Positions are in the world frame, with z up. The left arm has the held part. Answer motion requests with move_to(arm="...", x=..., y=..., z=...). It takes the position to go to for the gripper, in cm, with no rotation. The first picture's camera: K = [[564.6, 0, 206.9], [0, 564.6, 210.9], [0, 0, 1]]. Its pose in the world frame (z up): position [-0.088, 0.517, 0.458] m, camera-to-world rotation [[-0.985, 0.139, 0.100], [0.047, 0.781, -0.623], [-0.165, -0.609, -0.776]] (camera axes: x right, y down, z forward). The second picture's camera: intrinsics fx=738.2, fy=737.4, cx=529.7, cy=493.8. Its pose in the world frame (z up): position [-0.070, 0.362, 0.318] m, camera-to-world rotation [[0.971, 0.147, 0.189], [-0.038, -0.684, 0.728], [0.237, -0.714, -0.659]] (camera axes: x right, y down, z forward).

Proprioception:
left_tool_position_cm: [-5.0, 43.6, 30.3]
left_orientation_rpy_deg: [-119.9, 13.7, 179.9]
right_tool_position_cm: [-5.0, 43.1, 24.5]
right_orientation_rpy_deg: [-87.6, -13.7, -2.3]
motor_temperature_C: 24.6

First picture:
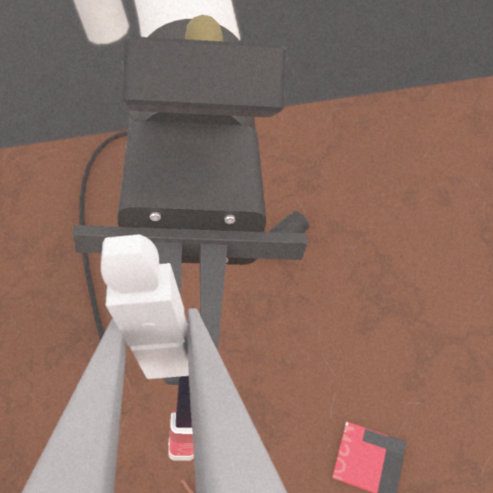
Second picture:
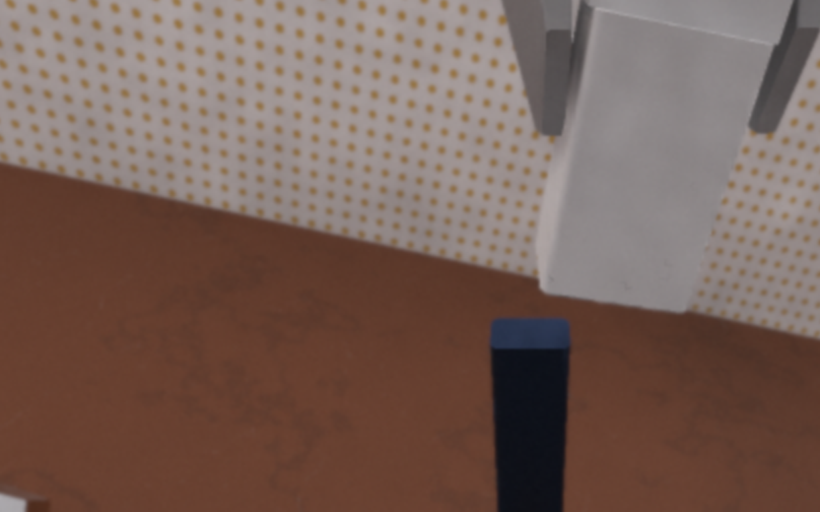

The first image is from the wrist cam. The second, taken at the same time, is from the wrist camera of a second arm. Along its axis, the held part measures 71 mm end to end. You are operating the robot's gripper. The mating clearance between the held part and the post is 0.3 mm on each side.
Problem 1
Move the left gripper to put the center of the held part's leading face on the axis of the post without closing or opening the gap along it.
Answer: move_to(arm="left", x=-5.8, y=43.2, z=30.1)

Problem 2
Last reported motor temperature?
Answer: 24.6 C
